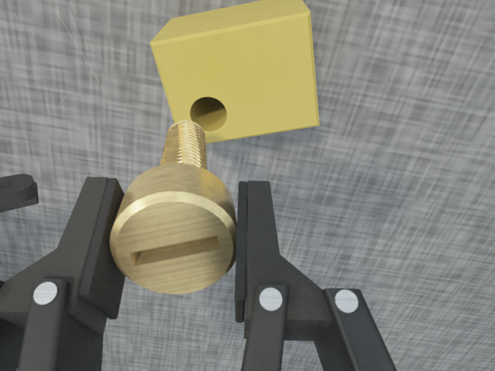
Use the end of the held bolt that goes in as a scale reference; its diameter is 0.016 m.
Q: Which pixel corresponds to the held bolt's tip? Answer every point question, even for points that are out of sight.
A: [186, 138]
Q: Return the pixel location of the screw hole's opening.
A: [208, 114]
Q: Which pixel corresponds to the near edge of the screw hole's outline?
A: [213, 97]
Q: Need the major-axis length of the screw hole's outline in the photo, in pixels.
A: 37 px
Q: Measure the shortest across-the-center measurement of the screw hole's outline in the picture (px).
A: 34 px
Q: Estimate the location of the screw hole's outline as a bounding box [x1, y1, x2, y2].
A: [190, 96, 226, 131]
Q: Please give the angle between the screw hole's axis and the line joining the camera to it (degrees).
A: 24 deg
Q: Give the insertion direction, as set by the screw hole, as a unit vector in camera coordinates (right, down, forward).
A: [0.02, -0.55, 0.83]
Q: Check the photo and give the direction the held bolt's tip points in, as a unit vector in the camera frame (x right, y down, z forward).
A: [-0.09, -0.47, 0.88]
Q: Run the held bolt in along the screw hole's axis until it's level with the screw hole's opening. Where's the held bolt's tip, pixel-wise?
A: [195, 109]
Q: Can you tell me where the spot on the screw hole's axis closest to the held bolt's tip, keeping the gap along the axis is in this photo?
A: [201, 144]
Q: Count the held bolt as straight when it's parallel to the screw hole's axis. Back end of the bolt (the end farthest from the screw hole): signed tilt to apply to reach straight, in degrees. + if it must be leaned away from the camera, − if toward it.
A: 7°
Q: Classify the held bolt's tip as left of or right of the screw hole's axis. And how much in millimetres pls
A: left, 6.5 mm
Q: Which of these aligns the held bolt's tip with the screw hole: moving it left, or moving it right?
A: right
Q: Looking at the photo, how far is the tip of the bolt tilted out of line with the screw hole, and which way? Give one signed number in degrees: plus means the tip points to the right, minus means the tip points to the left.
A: -5°
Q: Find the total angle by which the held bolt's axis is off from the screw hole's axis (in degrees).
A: 8 deg
